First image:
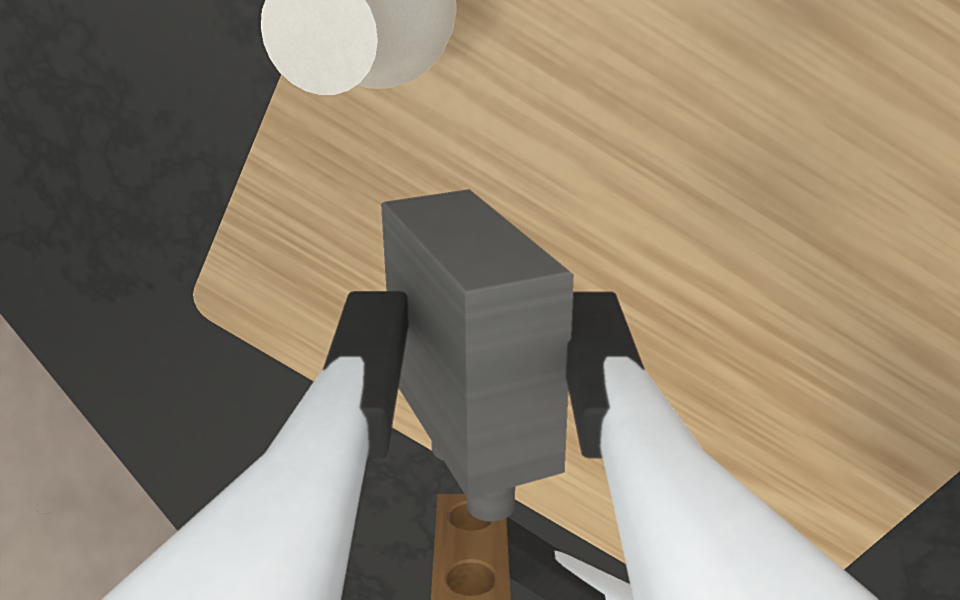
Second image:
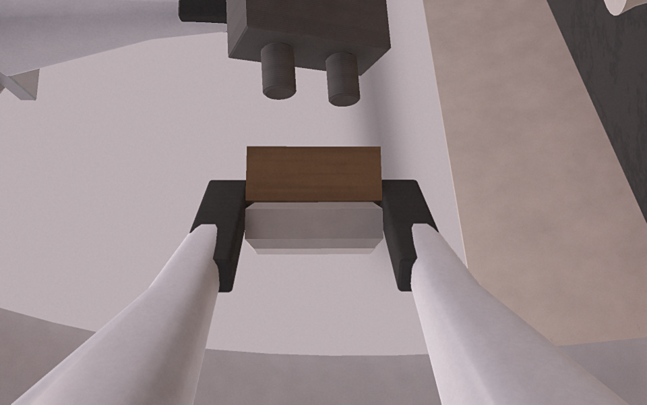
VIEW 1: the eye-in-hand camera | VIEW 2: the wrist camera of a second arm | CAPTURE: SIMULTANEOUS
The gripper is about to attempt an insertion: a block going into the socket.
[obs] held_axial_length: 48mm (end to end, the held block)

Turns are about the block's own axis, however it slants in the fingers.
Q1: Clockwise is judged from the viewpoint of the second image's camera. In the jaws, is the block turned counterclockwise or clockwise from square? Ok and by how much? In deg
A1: clockwise, 22 deg
